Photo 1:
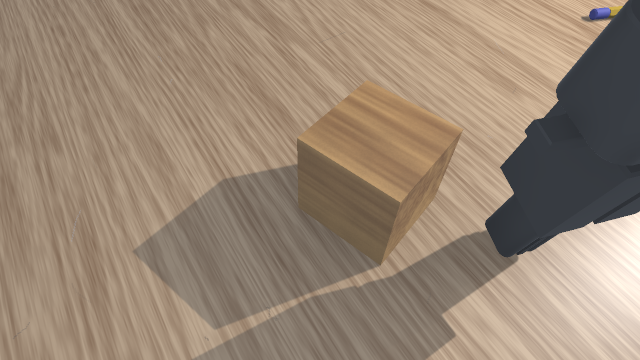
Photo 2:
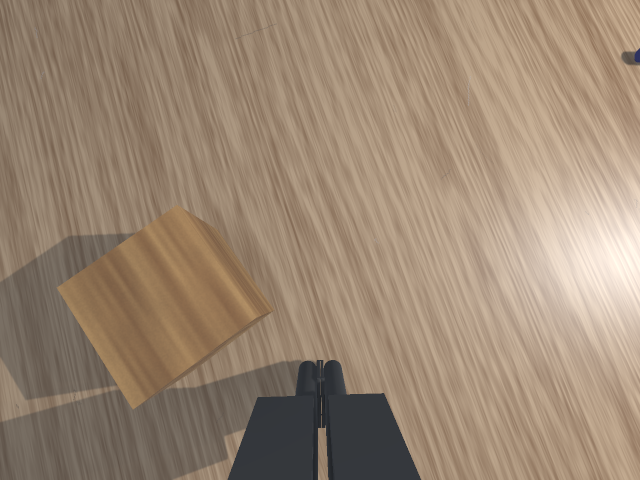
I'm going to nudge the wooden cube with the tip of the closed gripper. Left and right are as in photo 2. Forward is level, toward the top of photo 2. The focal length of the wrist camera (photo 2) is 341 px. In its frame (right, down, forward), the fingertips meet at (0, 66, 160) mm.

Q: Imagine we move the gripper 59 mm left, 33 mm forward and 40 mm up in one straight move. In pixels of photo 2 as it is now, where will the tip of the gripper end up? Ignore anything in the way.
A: (161, 315)

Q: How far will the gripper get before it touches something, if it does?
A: About 35 mm
